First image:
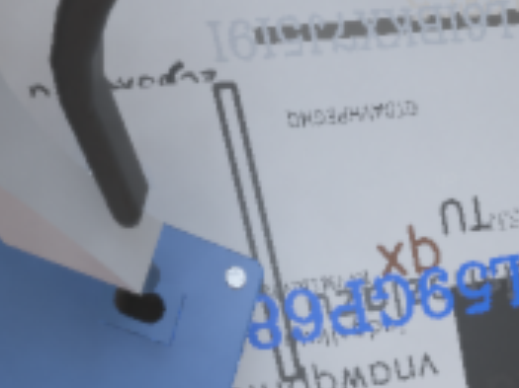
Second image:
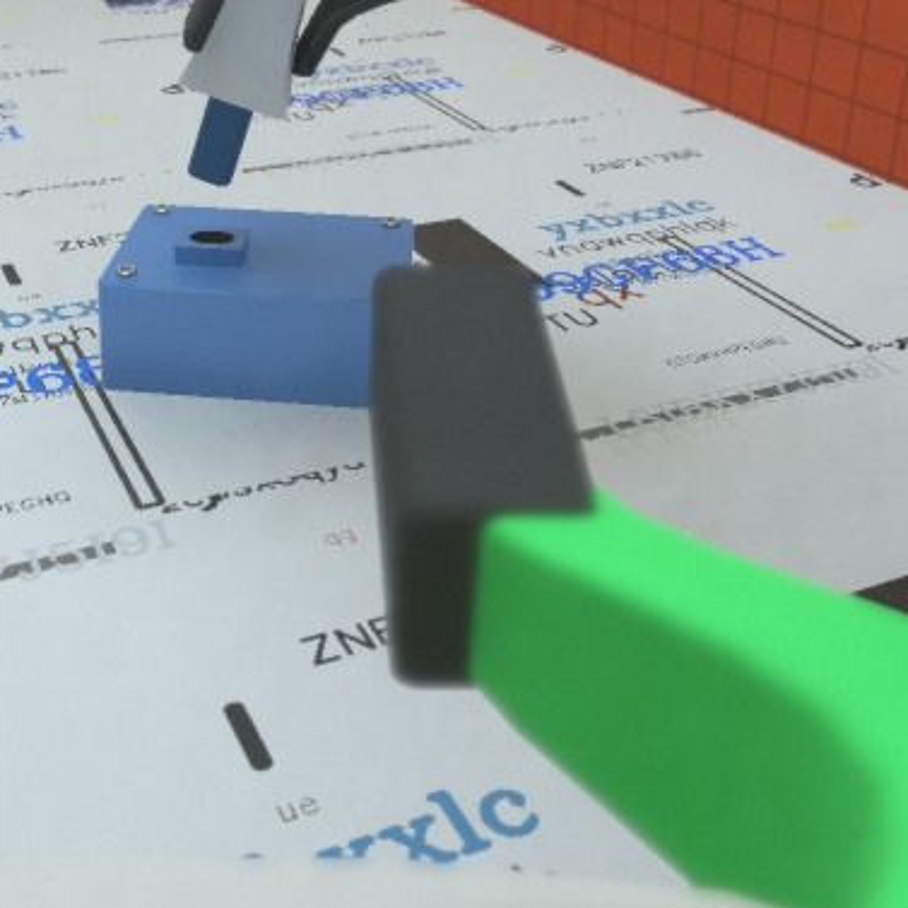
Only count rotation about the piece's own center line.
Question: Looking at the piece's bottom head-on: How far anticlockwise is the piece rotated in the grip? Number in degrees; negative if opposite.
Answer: 20

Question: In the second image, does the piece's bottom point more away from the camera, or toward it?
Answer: away

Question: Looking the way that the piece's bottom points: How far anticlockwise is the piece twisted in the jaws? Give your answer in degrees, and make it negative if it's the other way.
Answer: -20

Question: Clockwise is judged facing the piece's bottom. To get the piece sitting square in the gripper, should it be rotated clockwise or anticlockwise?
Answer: clockwise
